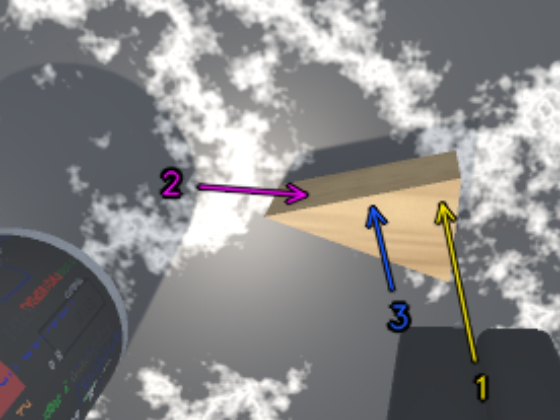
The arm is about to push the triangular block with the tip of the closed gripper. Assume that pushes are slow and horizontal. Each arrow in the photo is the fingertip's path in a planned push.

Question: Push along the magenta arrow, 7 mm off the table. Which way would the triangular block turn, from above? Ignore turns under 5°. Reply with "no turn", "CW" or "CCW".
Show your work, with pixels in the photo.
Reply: The push goes from (199, 186) to (304, 195).
In the photo, it goes mostly right.
The center of mass is at (392, 209). Projected to the push's height, it's at (393, 202).
The push's line passes through the center of mass.
Pushing right, through the center of mass, slides it with almost no turn.
Answer: no turn
